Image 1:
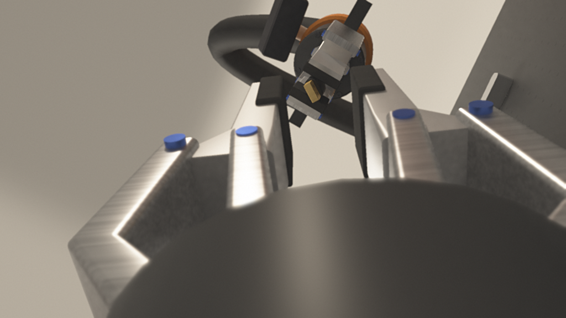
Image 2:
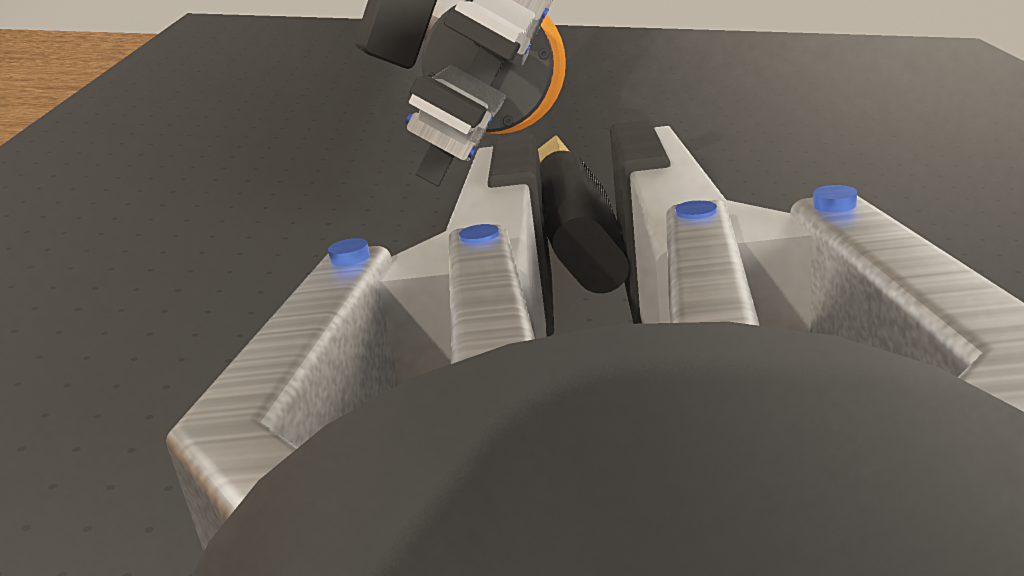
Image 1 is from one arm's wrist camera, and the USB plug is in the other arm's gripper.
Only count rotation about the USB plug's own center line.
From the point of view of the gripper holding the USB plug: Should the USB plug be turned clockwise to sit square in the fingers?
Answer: yes
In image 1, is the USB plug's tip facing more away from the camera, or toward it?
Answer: toward
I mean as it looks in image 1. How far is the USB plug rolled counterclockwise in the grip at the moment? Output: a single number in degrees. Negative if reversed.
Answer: -31.8
